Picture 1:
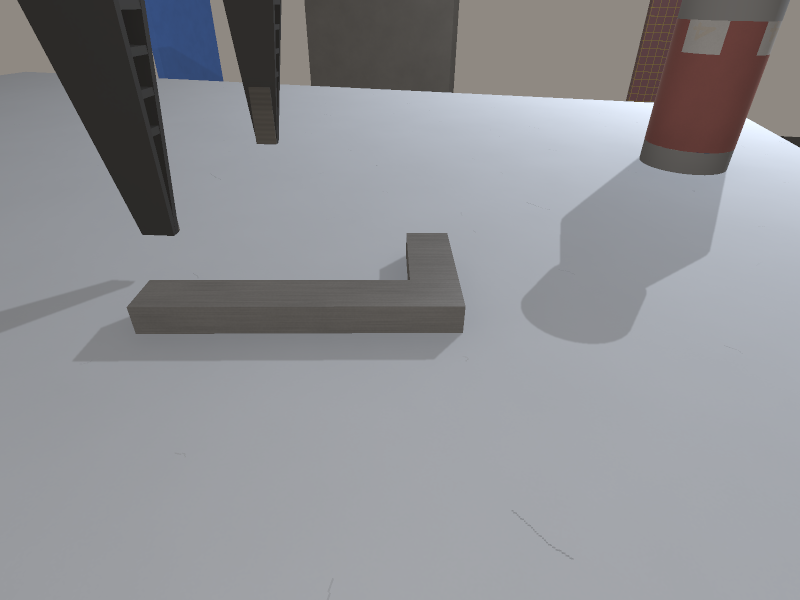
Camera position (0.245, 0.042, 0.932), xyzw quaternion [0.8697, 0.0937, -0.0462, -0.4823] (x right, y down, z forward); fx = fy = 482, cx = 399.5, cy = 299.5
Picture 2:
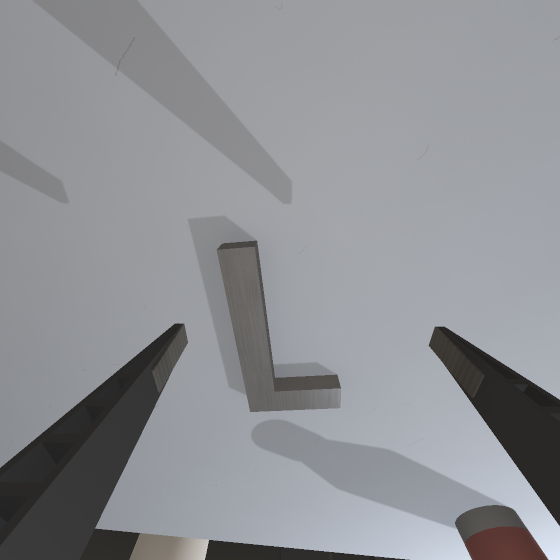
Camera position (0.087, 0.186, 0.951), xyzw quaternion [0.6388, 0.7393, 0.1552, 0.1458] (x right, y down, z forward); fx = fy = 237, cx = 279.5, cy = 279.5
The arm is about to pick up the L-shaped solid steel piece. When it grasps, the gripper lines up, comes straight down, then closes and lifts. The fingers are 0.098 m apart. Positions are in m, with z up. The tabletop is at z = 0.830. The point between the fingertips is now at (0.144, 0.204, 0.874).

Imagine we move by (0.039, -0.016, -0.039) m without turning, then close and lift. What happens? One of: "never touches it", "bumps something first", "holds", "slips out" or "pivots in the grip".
holds

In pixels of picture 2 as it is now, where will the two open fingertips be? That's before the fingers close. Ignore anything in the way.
(185, 341) and (344, 343)

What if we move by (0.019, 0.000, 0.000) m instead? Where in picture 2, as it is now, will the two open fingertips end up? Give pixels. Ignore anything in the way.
(187, 367) and (413, 370)

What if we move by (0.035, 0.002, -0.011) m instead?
(200, 375) and (395, 378)

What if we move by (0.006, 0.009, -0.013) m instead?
(216, 327) and (428, 330)

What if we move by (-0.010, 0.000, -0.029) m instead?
(208, 280) and (406, 282)

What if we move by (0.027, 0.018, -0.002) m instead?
(229, 381) and (443, 384)

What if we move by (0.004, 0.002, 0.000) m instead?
(192, 340) and (433, 343)
